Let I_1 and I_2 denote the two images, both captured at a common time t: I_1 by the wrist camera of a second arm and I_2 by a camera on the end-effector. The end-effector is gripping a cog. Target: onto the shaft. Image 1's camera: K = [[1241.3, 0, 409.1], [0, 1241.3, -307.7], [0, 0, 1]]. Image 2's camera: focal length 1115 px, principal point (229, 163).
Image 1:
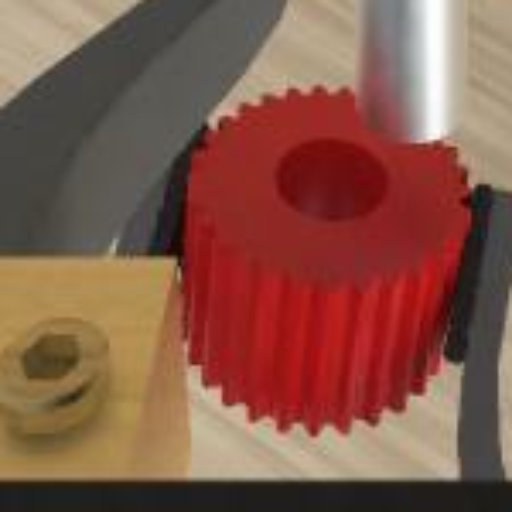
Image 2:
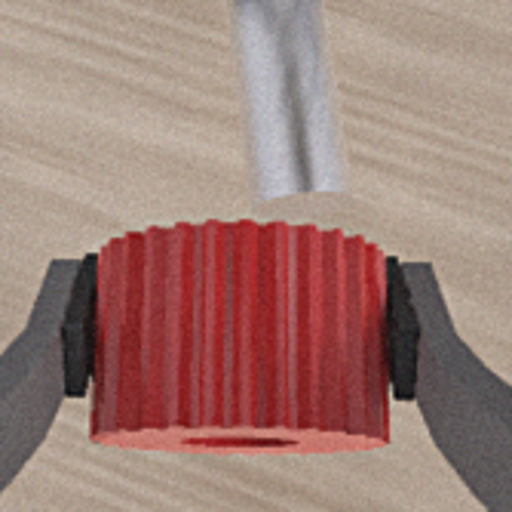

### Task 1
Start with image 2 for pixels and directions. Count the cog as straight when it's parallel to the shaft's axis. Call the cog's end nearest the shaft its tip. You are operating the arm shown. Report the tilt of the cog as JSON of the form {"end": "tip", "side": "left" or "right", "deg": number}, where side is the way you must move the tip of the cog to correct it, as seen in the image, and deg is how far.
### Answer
{"end": "tip", "side": "left", "deg": 6.9}
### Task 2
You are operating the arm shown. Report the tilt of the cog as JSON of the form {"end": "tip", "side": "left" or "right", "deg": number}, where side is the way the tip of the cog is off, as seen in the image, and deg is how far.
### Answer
{"end": "tip", "side": "right", "deg": 6.9}
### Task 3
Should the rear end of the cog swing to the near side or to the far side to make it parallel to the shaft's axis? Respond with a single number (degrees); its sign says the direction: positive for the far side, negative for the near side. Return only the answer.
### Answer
2.7
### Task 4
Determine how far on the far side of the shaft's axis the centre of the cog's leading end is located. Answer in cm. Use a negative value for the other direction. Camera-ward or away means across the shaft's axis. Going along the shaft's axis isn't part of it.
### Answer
-0.62
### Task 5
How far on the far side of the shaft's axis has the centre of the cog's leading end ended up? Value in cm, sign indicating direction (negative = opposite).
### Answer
-0.62
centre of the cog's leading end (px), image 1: (332, 178)
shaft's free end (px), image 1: (411, 105)
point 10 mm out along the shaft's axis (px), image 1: (412, 174)
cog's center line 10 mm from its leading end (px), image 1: (323, 247)
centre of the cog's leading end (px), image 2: (241, 258)
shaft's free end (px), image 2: (302, 206)
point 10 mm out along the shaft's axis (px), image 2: (313, 289)
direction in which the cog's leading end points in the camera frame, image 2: [0.01, -0.95, 0.33]
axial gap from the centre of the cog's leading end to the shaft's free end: 0.67 cm
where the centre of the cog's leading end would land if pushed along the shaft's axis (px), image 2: (234, 201)
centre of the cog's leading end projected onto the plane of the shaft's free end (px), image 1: (330, 131)
